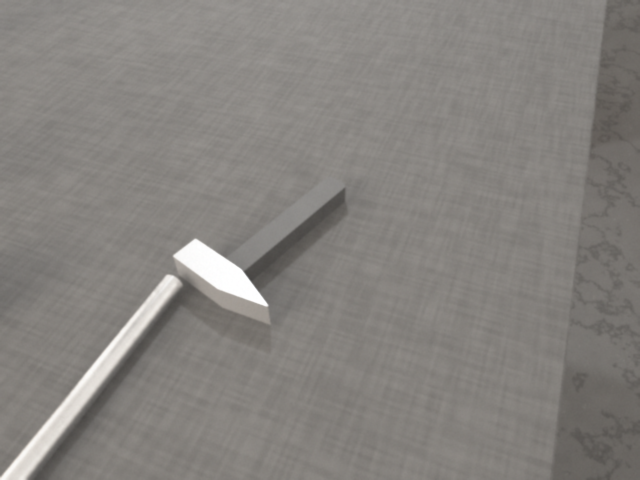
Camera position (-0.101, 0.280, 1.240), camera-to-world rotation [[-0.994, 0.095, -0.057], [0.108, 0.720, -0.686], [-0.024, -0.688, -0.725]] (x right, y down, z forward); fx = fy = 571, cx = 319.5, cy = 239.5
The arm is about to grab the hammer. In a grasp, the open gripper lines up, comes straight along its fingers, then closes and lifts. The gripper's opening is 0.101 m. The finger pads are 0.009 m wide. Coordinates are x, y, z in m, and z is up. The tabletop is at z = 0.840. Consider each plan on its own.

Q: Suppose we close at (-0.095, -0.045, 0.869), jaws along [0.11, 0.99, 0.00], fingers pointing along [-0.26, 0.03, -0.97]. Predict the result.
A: The fingers miss it, and close on air.

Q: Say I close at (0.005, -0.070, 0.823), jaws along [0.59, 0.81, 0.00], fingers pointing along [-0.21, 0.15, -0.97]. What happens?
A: A finger hits the table on the way in.

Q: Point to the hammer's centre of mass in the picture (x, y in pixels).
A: (225, 274)
